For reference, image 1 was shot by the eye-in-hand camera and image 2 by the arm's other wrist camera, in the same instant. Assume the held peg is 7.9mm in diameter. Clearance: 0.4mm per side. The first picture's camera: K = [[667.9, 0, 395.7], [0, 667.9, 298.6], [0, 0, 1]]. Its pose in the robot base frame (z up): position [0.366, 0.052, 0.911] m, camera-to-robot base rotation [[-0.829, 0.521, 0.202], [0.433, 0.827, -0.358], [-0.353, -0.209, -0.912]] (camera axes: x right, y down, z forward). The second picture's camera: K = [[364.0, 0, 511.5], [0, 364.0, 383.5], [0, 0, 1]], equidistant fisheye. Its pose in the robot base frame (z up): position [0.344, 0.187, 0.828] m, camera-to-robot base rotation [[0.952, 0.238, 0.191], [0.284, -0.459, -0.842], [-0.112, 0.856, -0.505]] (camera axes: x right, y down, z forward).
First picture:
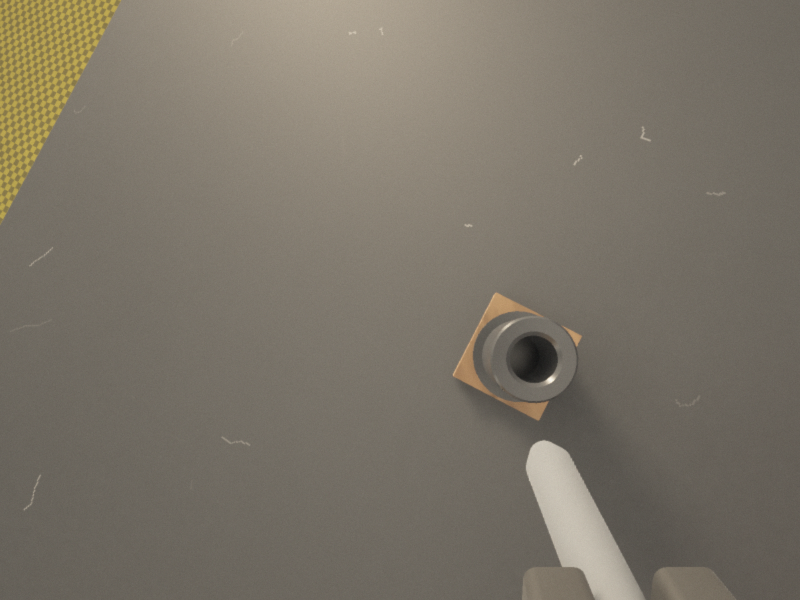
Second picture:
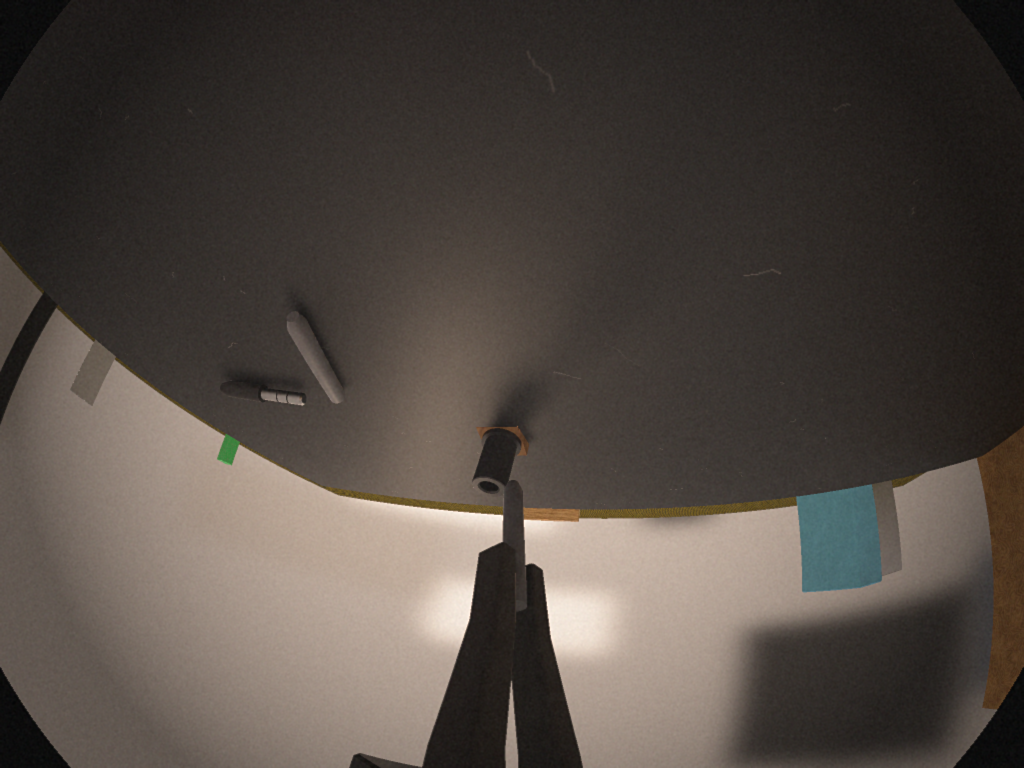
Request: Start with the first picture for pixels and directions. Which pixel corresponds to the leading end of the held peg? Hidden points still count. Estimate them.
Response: (543, 453)

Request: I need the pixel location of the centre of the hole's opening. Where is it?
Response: (534, 359)

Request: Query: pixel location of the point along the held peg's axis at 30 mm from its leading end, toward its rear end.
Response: (591, 560)

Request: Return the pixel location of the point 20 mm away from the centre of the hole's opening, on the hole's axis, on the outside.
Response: (552, 362)

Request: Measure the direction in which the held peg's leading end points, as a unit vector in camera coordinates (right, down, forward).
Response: [0.00, -0.25, 0.97]

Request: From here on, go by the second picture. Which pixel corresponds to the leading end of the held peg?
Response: (513, 484)

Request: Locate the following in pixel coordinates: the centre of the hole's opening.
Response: (488, 487)

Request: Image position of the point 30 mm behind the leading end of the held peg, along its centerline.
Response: (513, 539)

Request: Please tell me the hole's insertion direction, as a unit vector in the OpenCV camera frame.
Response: [0.20, -0.64, 0.74]

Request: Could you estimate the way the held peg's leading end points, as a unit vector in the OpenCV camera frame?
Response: [0.00, -0.44, 0.90]

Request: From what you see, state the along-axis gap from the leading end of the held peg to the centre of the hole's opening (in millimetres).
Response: 3 mm

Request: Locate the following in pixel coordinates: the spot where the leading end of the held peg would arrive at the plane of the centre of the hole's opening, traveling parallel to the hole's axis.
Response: (514, 477)

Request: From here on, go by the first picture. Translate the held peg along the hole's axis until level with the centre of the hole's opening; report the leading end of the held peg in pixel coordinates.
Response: (540, 450)

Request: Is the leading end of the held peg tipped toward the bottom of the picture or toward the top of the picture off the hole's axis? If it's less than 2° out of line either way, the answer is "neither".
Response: Up

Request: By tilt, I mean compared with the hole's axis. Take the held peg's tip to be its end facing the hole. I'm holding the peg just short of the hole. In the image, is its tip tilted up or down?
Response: Up

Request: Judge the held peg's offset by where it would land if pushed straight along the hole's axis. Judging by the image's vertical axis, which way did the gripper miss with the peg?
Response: Down

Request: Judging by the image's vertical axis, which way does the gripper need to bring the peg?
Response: Up

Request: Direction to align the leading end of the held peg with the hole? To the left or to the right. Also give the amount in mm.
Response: Left, 1 mm

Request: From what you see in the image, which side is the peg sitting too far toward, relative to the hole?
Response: The right

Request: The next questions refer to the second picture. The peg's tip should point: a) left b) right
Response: b

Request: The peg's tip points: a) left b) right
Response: a
